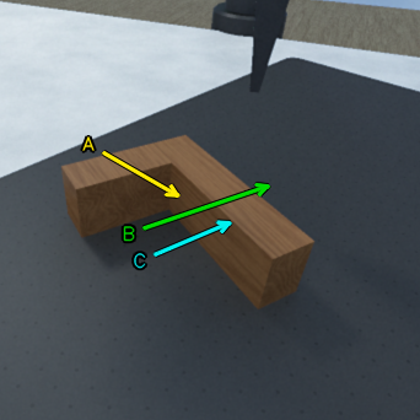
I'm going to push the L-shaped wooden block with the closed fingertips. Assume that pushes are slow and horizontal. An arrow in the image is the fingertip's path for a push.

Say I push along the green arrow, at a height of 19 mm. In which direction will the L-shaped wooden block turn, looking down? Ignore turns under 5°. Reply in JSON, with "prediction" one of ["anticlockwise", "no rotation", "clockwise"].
{"prediction": "anticlockwise"}
